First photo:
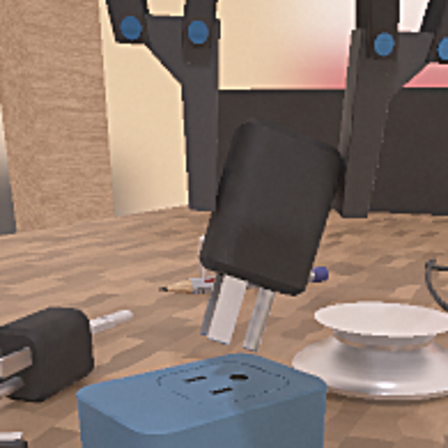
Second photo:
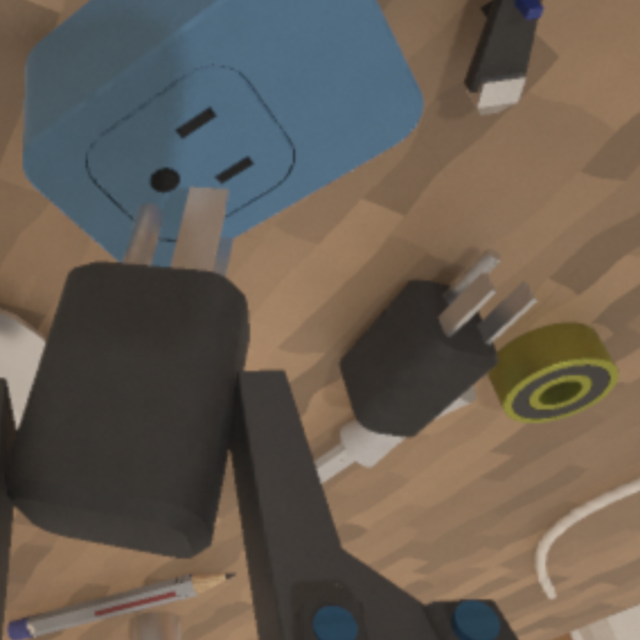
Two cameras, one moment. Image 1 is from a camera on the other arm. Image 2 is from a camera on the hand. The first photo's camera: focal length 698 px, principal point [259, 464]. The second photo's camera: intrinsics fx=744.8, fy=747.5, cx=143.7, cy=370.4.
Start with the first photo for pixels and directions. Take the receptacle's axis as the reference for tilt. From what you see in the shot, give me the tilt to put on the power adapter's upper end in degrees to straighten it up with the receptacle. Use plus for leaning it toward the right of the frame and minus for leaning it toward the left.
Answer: -17°
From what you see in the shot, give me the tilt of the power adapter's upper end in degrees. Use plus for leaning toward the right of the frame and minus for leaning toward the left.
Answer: 17°
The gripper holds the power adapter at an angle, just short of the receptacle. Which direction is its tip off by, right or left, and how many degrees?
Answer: Left, 17 degrees
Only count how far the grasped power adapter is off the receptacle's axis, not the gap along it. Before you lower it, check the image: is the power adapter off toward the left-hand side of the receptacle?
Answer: No
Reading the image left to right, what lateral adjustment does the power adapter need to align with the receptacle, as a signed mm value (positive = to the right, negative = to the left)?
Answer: -2.3 mm
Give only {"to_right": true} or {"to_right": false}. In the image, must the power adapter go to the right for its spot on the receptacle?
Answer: {"to_right": false}
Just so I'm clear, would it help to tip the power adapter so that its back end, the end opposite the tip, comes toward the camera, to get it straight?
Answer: Yes
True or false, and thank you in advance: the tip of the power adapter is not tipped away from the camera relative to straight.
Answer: True
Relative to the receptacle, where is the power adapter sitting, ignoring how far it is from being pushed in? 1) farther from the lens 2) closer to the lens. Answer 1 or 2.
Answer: 1
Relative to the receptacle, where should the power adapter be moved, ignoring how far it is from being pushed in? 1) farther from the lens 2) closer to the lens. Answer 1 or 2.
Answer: 2
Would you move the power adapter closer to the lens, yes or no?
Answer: Yes
